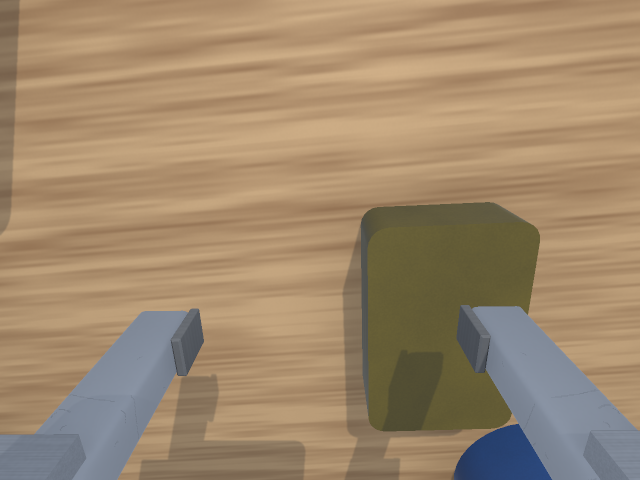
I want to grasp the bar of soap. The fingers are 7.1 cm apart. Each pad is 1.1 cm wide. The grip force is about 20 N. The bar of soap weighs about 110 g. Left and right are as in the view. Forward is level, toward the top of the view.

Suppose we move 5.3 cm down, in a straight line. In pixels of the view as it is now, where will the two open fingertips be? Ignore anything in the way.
(242, 252) and (414, 249)

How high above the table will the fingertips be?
0.3 cm

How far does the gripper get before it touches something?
About 3.1 cm

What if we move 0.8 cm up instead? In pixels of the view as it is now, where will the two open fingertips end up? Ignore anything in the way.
(193, 341) and (468, 338)

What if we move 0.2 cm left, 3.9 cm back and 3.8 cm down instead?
(236, 354) and (409, 352)
